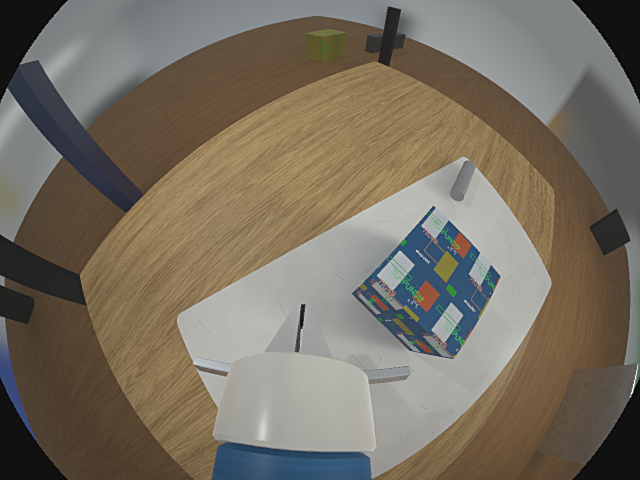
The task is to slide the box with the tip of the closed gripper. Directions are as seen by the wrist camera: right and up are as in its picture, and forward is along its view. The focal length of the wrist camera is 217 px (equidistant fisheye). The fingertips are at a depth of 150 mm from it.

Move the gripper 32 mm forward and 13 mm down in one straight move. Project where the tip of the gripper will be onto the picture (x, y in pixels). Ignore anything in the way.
(306, 311)

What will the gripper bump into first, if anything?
Nothing

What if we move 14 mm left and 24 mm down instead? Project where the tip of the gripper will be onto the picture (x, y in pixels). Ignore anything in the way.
(285, 338)

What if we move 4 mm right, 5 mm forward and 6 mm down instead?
(309, 314)

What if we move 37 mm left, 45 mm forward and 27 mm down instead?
(269, 319)

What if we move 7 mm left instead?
(293, 308)
